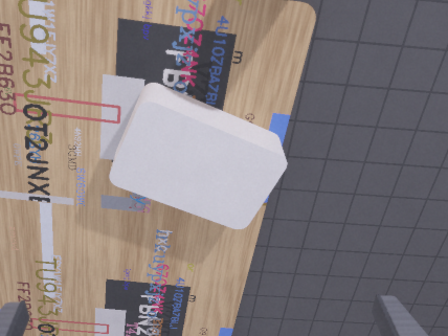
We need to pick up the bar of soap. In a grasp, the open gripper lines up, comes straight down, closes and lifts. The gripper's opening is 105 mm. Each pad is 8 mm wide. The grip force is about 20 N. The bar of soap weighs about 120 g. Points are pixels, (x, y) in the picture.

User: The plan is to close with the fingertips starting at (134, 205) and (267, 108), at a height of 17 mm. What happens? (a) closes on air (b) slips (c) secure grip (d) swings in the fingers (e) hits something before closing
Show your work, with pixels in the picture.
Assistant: Way in: clear.
The fingers overlap it by 11 mm from their tips.
Width at the pads: 68 mm
Once gripped, the pads press on it about 25° from head-on.
Weight: about 120 g
Center of mass: (197, 159), 2 mm horizontally from the middle of where it's gripped
The pads can hold that.
Answer: c
